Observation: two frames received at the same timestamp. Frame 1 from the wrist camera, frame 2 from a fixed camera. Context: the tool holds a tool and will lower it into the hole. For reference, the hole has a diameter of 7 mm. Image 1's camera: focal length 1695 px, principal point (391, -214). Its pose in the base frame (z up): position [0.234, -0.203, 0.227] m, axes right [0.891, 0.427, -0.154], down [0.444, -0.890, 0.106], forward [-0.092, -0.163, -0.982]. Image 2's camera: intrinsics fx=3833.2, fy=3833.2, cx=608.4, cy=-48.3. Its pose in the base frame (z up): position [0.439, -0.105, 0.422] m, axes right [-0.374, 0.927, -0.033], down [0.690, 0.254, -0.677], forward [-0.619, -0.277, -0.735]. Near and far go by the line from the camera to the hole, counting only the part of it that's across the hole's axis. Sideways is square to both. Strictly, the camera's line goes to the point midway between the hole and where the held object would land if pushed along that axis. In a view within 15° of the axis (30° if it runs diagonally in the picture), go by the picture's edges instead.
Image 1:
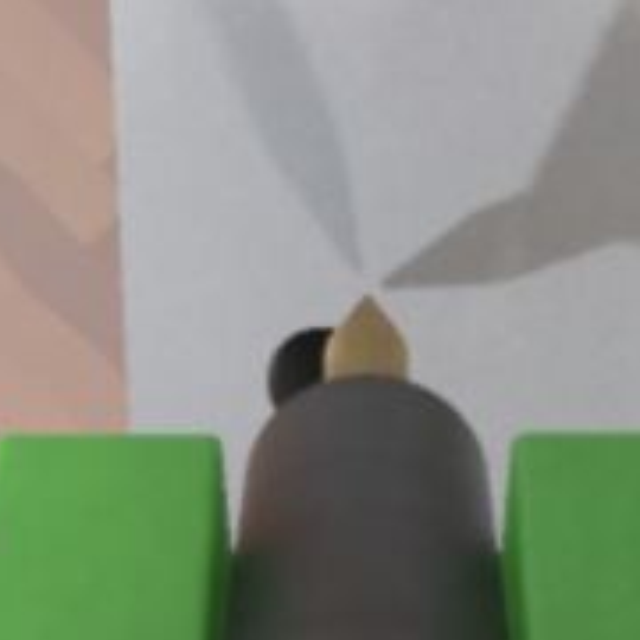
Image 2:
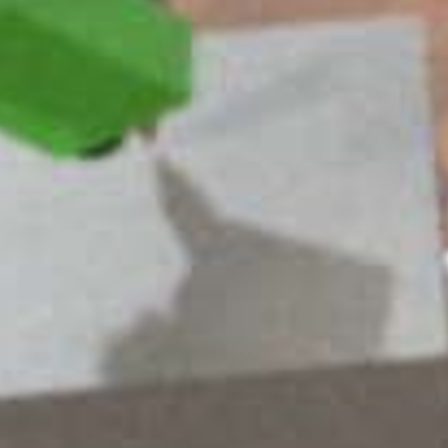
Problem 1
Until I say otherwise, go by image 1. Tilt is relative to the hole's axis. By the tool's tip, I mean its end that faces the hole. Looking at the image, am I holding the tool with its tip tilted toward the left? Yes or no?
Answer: Yes
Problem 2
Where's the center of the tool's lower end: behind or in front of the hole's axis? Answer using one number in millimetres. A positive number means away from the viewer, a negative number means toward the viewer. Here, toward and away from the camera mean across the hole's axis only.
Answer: -6
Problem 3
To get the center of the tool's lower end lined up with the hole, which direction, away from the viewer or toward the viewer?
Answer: Away
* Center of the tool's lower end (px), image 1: (367, 300)
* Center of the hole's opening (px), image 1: (325, 385)
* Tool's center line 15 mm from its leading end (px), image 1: (366, 442)
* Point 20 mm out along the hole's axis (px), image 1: (241, 582)
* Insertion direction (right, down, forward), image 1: [0.15, -0.11, 0.98]
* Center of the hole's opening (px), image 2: (94, 133)
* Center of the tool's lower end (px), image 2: (150, 142)
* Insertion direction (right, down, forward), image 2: [0.03, 0.68, 0.73]
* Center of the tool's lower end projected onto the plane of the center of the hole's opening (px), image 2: (152, 150)
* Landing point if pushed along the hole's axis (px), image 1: (370, 291)
